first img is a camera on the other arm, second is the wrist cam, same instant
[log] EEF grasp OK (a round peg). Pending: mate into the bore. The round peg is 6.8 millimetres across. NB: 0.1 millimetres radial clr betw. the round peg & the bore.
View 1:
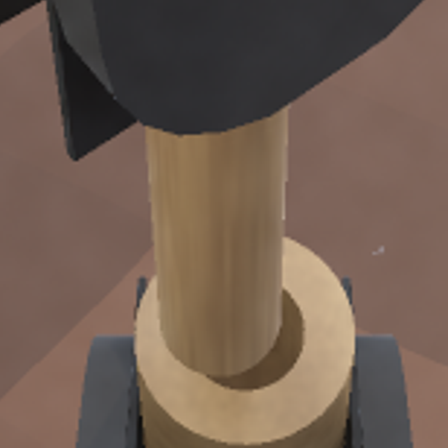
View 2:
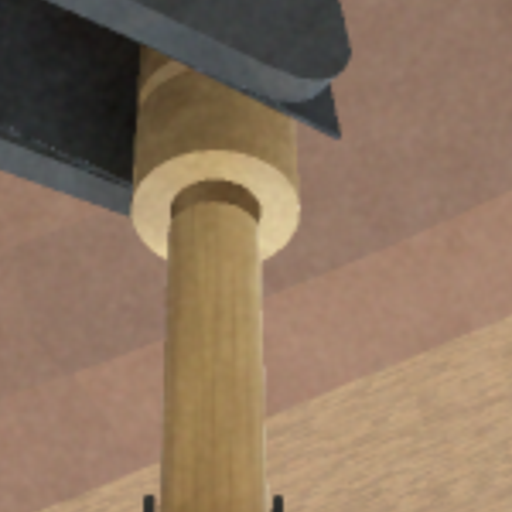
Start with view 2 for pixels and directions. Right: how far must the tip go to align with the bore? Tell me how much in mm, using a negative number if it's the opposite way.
0.1
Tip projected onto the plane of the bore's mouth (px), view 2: x=213, y=194
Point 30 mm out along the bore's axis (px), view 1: x=246, y=4
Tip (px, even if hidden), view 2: x=213, y=230
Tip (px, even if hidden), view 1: x=220, y=320
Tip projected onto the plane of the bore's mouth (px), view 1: x=220, y=352
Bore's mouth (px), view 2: x=215, y=212
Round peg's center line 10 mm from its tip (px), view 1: x=218, y=225
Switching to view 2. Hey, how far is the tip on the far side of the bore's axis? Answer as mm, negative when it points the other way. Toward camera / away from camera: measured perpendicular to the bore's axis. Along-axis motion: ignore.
-1.9
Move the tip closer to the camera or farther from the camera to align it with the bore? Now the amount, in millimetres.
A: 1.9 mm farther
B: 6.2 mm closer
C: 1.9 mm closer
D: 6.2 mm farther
A
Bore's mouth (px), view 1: x=244, y=330
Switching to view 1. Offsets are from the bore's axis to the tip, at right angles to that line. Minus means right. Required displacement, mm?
-1.4 mm
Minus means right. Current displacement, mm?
1.4 mm
